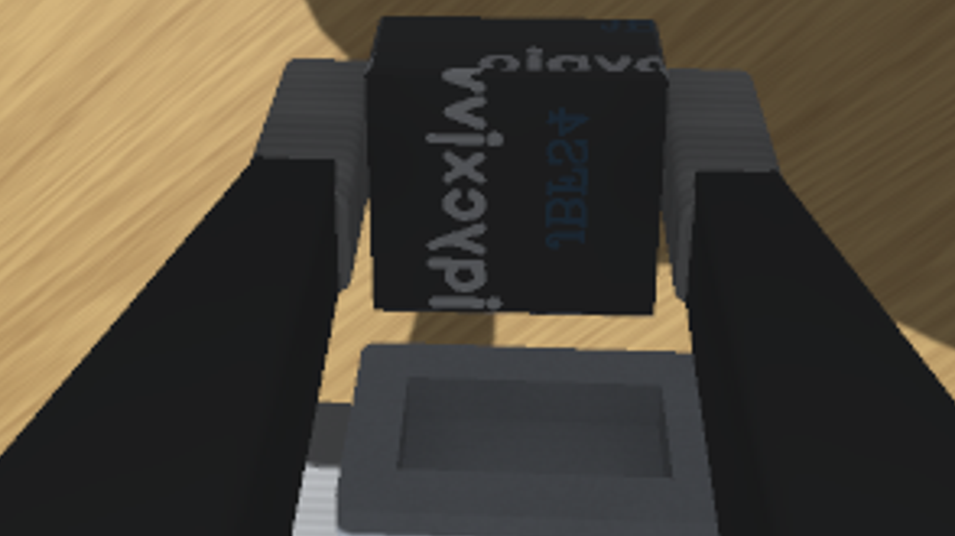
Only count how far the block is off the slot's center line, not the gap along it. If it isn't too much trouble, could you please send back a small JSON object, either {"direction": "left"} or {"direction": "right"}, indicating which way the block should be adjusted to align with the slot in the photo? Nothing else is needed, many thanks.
{"direction": "right"}
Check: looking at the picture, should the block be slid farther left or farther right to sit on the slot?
Farther right
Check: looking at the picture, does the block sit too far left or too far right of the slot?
Too far left
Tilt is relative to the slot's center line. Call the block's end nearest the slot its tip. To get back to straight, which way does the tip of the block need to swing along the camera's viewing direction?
Away from the camera
